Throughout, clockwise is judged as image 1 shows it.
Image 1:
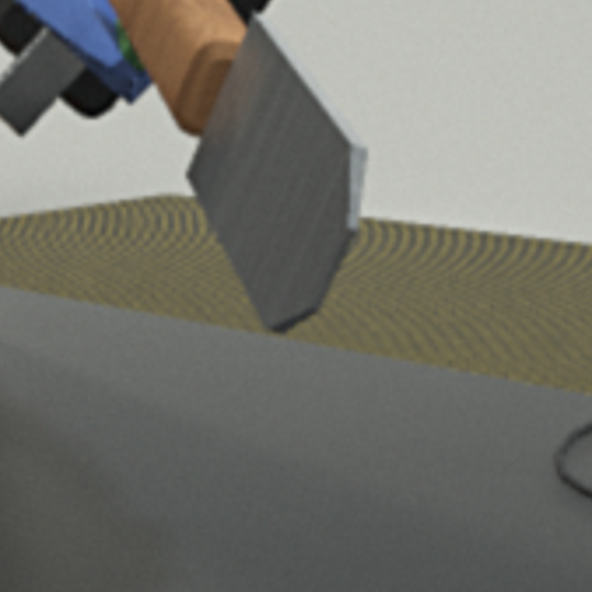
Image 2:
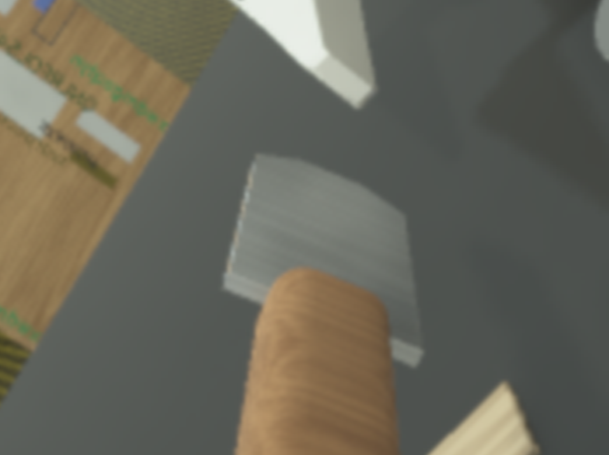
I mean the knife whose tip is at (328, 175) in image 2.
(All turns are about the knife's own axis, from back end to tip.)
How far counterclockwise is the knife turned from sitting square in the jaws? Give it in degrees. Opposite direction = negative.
23
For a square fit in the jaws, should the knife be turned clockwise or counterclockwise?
clockwise
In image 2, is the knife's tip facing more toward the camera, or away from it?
away
